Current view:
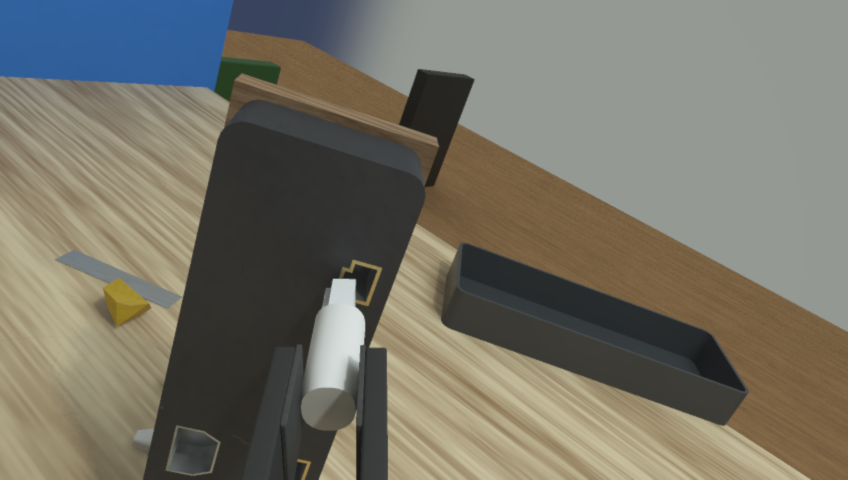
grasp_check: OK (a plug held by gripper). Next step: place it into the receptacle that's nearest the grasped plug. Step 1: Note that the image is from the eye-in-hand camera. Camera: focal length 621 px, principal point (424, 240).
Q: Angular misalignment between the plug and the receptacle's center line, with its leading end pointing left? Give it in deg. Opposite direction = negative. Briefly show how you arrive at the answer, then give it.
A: Leading end at (344, 294)
30 mm back along its center line: (335, 357)
If it were straight, that would be at (338, 354)
The difference has a component of 2.2 px left
At about 3.86 px/mm, that's 2.2 / 3.86 = 0.6 mm
Its rear end leans asin(0.6 / 30) = 1° that way, so its leading end points right
=> -1

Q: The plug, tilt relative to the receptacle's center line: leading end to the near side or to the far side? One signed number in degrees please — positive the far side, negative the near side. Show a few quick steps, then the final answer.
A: Leading end at (344, 294)
30 mm back along its center line: (335, 357)
If it were straight, that would be at (338, 354)
The difference has a component of 3.4 px to the far side
At about 3.12 px/mm, that's 3.4 / 3.12 = 1.1 mm
Its rear end leans asin(1.1 / 30) = 2° that way, so its leading end points to the near side
=> -2

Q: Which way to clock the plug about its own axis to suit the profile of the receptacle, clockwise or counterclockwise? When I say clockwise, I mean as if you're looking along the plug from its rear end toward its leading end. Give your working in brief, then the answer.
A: Across its leading end, its midline runs from (329, 294) to (359, 295)
Matched to the receptacle, that would run from (330, 291) to (358, 298)
So it's rolled about 17° counterclockwise
=> Clockwise

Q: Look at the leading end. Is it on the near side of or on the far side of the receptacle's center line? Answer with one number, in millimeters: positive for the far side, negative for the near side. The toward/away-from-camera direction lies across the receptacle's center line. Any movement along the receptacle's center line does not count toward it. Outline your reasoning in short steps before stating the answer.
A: Leading end at (344, 294), receptacle at (360, 283)
Gap along the axis ≈ 3.5 mm
Pushed straight in, it lands at (345, 289)
Its miss has a component of 6.9 px to the far side
Scale that way ≈ 2.8 px/mm
Offset = 6.9 / 2.8 = 2.5 mm
=> 2.5

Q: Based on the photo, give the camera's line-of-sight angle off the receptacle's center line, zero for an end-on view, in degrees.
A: 30 deg

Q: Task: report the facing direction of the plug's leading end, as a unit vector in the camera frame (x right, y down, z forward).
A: [-0.04, -0.47, 0.88]
